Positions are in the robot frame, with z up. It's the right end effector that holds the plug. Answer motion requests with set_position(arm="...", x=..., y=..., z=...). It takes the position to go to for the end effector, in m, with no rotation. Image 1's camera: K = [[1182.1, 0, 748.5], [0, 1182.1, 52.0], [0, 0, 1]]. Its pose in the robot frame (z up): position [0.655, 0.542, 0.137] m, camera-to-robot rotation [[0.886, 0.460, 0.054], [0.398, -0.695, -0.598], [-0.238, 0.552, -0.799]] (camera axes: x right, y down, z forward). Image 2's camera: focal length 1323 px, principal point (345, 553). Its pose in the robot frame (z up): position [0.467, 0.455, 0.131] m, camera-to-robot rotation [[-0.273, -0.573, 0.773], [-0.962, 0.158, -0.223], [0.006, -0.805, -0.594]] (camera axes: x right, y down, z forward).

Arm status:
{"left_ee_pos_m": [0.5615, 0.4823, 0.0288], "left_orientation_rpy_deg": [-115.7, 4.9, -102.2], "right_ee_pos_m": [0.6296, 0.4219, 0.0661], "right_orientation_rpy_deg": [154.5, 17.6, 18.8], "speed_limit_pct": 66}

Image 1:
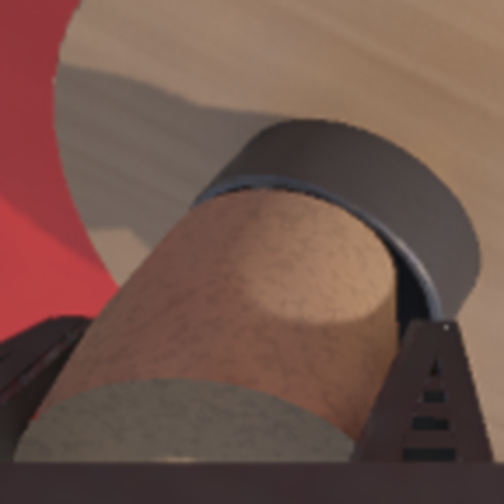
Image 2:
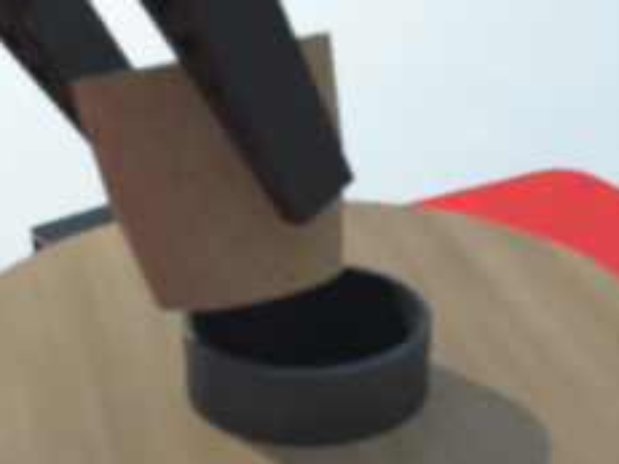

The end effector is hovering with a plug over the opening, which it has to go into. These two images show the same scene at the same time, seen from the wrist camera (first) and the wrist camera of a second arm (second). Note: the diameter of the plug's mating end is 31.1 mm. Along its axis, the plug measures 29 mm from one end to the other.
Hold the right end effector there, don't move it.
set_position(arm="right", x=0.6296, y=0.4219, z=0.0661)

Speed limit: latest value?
66%

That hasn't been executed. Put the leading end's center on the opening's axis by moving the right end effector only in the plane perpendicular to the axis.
set_position(arm="right", x=0.6315, y=0.4136, z=0.0661)
